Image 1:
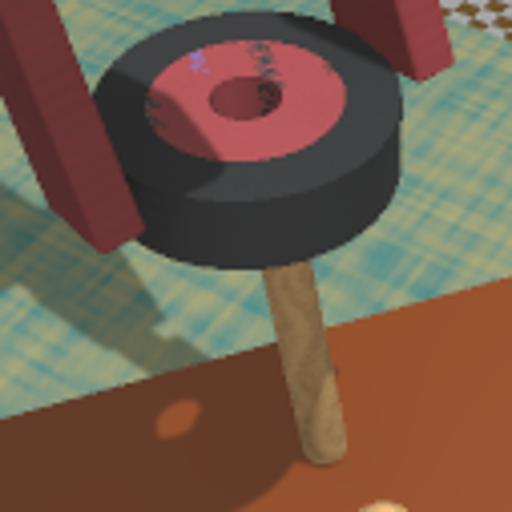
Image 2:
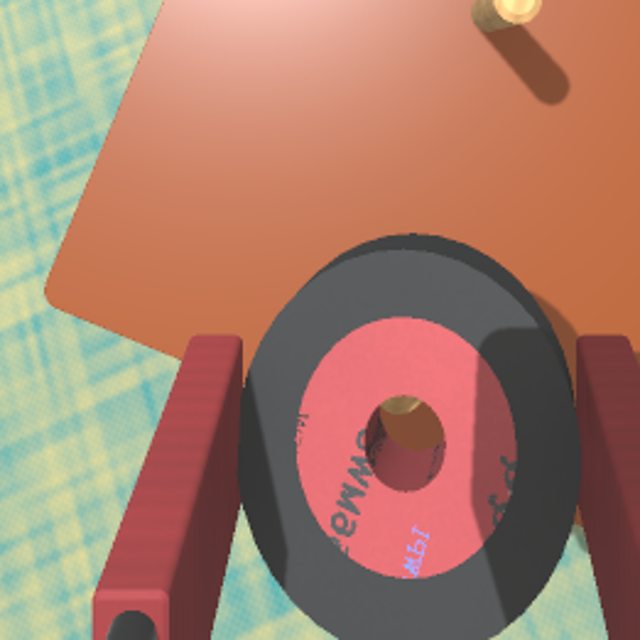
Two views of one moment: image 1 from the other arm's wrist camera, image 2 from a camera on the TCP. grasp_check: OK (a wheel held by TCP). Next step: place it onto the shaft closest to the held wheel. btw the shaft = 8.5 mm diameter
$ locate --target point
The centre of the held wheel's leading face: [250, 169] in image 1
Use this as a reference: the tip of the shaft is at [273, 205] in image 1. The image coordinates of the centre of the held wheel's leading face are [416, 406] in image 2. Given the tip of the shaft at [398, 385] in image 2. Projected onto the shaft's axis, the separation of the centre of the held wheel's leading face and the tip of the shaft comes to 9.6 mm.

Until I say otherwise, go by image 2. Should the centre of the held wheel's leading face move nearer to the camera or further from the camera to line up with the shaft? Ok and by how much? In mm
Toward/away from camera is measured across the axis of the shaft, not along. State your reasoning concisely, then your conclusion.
Image 2: leading end at [416, 406], shaft at [398, 385]
Image 1: leading end at [250, 169], shaft at [273, 205]
Let g be the gap along the axis, d the offset away from image 2's camera, and s the offset to the right in image 2
s ≈ 2.6 mm
In image 2 it looks 2.5 mm out along the axis: 0.28 g + 0.96 d - 0.03 s = 2.5
In image 1 it looks 6.1 mm out along the axis: 0.72 g + 0.64 d - 0.28 s = 6.1
Solving: g = 9.6 mm, d = -0.1 mm
Final answer: Further, 0.1 mm
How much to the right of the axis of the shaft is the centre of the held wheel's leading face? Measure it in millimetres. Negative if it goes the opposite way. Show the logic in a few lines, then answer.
Leading end at [416, 406], shaft at [398, 385]
Gap along the axis ≈ 9.6 mm
Pushed straight on, it lands at [415, 384]
Its miss has a component of 17.0 px to the right
Scale that way ≈ 6.46 px/mm
Offset = 17.0 / 6.46 = 2.6 mm
Final answer: 2.6
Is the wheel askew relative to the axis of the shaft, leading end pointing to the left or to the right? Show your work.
Leading end at [416, 406]
10 mm back along its center line: [408, 432]
If it were straight, that would be at [416, 433]
The difference has a component of 8.8 px to the left
At about 7.42 px/mm, that's 8.8 / 7.42 = 1.2 mm
Its rear end leans asin(1.2 / 10) = 7° that way, so its leading end points to the right
Final answer: Right
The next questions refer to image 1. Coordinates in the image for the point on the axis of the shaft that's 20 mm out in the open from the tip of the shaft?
[253, 109]
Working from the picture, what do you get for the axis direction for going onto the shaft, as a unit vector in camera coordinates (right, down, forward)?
[0.05, 0.66, 0.75]
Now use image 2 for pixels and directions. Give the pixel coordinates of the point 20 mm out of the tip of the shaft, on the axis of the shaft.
[397, 435]
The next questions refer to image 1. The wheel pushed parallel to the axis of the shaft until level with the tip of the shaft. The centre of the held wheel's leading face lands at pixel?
[259, 213]
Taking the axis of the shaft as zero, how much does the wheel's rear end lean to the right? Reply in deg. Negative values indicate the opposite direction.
6
